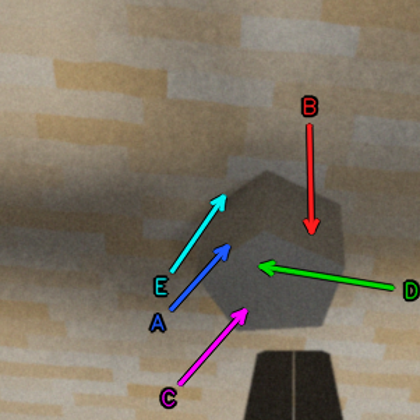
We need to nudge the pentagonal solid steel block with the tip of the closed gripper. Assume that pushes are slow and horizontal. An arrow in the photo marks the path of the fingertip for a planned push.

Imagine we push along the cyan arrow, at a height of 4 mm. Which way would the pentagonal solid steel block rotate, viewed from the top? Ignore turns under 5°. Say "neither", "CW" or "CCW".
CW

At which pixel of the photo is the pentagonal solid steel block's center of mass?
[273, 255]

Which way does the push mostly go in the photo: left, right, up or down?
up

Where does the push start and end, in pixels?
From [172, 271] to [223, 197]
